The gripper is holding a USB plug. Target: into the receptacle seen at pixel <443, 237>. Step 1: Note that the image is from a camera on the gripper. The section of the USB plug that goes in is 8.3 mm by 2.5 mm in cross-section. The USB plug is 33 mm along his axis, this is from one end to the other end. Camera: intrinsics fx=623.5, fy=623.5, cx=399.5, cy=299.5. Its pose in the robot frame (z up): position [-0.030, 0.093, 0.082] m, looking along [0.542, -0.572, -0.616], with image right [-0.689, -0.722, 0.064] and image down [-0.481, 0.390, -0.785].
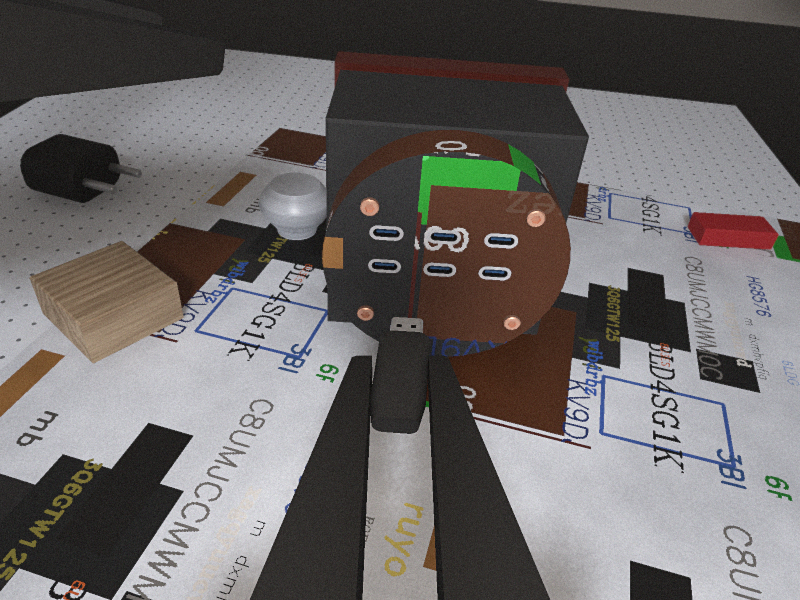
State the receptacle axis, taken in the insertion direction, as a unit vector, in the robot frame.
[0.71, -0.71, 0.00]

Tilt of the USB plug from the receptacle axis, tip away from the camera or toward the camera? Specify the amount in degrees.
Toward, 4 degrees

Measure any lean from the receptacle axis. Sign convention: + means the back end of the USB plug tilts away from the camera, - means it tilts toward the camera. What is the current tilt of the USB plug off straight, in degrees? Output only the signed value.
+4

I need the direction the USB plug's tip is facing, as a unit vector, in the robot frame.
[0.66, -0.75, 0.08]

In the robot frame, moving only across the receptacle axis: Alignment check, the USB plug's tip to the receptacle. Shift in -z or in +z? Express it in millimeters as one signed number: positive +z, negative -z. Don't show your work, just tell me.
-6.3

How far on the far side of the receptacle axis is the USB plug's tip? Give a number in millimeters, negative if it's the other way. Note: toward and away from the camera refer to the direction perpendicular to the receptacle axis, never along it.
-7.6

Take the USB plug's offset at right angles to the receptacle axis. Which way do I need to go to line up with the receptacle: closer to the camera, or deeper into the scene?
Deeper into the scene.

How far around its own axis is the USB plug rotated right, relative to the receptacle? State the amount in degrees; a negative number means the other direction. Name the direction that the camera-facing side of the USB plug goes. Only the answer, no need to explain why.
-4

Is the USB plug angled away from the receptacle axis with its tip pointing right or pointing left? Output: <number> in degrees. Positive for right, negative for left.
4
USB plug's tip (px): [407, 320]
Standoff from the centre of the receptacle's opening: 52.0 mm
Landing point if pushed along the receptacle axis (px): [409, 218]
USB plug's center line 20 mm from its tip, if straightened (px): [406, 375]
